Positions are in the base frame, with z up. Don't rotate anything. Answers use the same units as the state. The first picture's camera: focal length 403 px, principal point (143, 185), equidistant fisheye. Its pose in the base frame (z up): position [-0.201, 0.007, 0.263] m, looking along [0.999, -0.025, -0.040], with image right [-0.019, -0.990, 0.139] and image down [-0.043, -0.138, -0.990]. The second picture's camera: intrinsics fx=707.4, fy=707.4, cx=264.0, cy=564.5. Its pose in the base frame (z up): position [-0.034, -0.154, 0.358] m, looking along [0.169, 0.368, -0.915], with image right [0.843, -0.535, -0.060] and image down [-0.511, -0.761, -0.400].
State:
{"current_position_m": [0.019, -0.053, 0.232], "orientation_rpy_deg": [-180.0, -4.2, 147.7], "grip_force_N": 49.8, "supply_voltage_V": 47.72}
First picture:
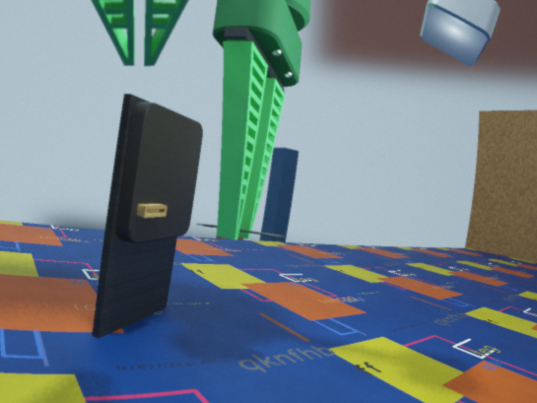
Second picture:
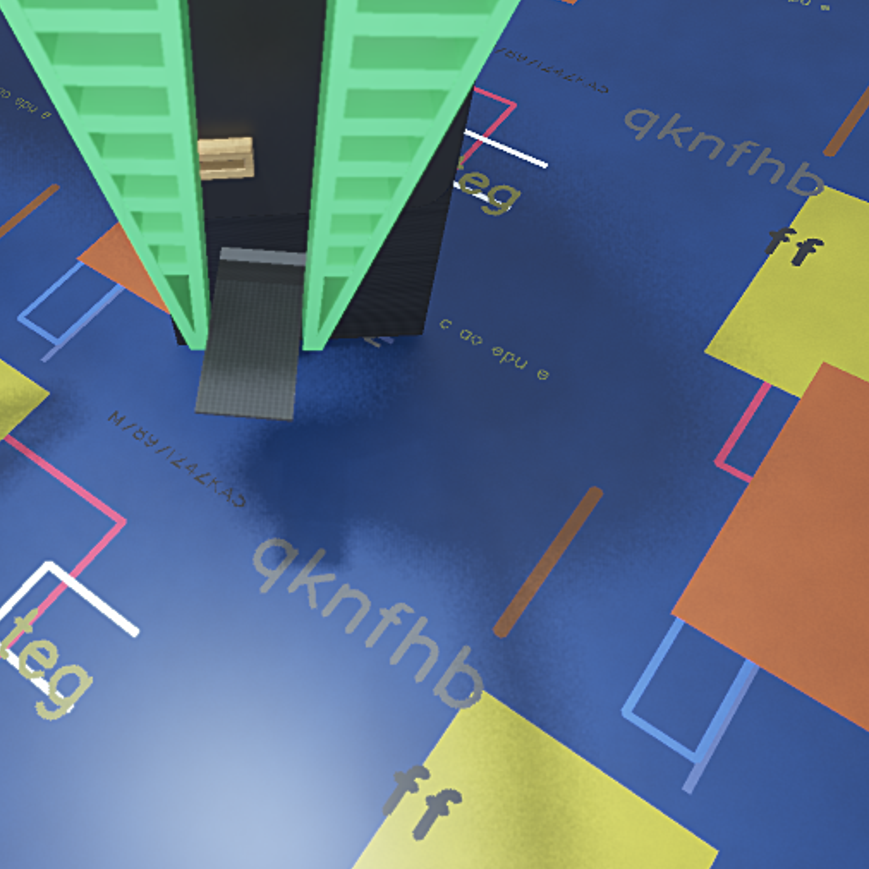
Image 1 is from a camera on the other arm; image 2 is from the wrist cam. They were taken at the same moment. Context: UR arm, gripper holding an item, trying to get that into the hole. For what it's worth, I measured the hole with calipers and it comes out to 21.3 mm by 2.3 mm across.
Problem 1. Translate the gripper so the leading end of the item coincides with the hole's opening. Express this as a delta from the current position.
[0.000, 0.029, 0.004]
